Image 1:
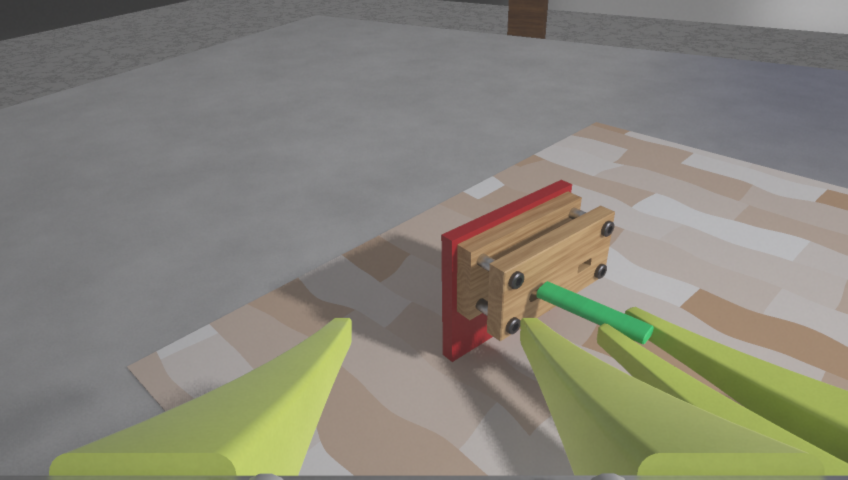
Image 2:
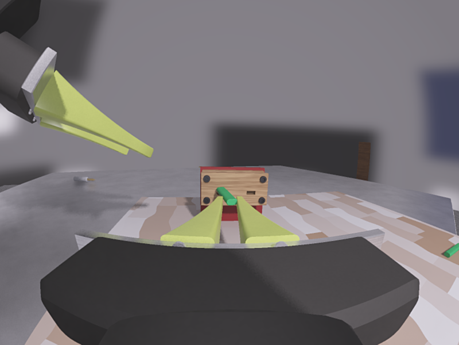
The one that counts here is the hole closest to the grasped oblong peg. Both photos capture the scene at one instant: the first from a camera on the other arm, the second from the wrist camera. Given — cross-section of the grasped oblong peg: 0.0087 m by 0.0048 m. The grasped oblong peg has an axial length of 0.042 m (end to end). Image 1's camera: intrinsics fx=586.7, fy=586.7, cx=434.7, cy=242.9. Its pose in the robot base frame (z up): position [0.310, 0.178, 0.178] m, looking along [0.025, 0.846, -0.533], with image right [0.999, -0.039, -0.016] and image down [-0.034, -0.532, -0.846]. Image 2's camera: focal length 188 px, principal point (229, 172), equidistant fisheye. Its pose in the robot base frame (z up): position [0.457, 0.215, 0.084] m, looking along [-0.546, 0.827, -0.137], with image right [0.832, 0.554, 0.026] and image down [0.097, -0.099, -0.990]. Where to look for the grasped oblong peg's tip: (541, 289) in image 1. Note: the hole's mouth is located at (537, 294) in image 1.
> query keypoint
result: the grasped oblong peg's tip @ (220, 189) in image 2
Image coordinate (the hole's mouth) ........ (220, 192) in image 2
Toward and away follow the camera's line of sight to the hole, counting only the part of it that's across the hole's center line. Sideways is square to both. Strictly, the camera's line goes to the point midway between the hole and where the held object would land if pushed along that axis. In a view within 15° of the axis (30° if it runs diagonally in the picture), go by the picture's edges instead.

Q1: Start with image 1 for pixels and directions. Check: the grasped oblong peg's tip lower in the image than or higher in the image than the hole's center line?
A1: Higher
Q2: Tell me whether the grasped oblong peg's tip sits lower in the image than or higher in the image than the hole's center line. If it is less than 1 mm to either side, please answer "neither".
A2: Higher
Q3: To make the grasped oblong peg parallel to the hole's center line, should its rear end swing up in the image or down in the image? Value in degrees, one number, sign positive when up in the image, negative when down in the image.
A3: -7
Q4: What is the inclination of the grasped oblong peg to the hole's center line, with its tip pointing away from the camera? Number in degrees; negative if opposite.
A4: -7
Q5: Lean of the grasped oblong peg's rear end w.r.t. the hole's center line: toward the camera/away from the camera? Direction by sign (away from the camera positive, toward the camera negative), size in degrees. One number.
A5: +7
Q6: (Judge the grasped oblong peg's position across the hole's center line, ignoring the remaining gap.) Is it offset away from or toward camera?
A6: Toward
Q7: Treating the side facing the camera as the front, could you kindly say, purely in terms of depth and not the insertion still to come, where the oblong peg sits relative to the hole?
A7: In front of it
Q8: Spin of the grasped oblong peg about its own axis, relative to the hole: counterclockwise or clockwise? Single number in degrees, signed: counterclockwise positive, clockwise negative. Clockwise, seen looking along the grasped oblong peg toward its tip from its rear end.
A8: +1
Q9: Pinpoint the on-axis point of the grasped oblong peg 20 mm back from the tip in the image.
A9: (589, 309)
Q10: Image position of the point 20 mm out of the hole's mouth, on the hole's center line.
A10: (578, 319)
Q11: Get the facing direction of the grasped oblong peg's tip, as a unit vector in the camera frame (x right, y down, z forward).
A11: [-0.77, -0.34, 0.55]
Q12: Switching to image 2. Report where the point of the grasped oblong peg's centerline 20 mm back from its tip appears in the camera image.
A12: (225, 194)
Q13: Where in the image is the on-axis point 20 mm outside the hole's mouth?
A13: (221, 198)
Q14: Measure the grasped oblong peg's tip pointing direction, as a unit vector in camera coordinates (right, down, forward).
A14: [-0.25, -0.14, 0.96]
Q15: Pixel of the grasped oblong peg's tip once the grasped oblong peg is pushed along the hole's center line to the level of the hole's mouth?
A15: (220, 188)
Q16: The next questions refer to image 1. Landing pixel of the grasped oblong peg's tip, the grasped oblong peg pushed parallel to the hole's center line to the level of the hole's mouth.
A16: (537, 286)
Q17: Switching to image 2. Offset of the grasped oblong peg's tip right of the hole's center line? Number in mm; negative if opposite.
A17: -0.2
